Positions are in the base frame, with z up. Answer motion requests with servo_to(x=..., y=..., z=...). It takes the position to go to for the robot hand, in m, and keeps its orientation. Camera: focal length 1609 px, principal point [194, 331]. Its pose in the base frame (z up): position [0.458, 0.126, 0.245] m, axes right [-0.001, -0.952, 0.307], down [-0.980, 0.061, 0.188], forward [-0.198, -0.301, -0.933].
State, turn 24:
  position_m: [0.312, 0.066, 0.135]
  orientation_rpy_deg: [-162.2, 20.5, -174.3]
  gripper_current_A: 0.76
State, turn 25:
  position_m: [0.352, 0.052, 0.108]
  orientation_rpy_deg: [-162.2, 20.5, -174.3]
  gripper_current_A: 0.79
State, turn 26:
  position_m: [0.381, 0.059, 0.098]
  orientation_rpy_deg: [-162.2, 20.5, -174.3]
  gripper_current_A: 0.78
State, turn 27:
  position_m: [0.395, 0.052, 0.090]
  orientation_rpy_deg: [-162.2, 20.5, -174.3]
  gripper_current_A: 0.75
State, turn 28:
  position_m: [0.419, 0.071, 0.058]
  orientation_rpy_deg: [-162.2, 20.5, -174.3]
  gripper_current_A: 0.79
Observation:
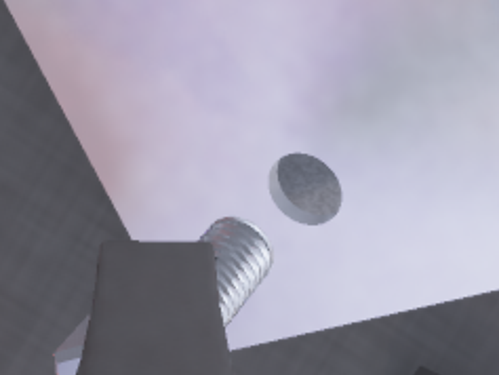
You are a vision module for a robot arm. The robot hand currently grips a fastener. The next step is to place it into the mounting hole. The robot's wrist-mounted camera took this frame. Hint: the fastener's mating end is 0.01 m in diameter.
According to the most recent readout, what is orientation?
[-162.2, 20.5, -174.3]
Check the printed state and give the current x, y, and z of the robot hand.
[0.419, 0.071, 0.058]
